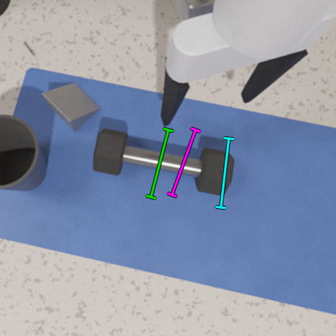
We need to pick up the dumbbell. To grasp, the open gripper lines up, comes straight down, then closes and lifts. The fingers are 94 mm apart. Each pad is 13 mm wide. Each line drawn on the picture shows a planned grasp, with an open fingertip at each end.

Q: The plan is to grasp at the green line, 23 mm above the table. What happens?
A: It's held firmly, and lifts cleanly.
